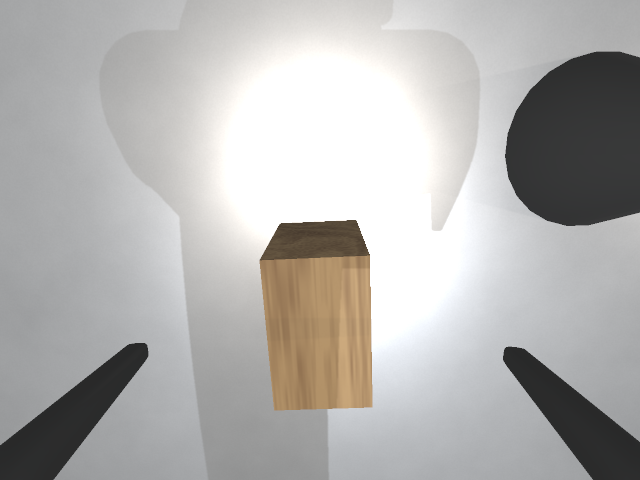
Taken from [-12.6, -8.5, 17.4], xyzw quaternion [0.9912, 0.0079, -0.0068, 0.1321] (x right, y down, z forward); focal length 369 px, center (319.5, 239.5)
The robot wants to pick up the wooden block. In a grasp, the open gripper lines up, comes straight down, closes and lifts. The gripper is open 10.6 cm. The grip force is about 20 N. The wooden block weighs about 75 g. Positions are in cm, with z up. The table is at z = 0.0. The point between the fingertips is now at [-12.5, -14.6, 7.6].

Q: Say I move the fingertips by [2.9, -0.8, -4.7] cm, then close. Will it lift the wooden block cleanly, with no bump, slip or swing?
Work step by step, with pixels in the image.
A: Open fingertips: [267, 308] and [517, 310]
Their height above the table: 2.9 cm
Way in: clear.
The fingers overlap it by 2.7 cm from their tips.
Width at the pads: 3.6 cm
Once gripped, the pads press on it about 5° from head-on.
Weight: about 75 g
Center of mass: [320, 303], 0.2 cm horizontally from the middle of where it's gripped
The pads can hold that.
Answer: Yes

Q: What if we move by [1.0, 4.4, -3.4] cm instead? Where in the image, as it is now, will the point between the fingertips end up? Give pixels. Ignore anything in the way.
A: [355, 191]

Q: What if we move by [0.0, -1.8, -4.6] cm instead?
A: [324, 329]

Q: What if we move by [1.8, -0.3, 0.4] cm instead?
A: [386, 369]

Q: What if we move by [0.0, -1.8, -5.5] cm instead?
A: [324, 320]

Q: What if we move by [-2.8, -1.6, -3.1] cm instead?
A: [252, 343]

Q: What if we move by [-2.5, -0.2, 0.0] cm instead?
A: [241, 357]

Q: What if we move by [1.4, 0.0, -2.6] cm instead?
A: [362, 313]
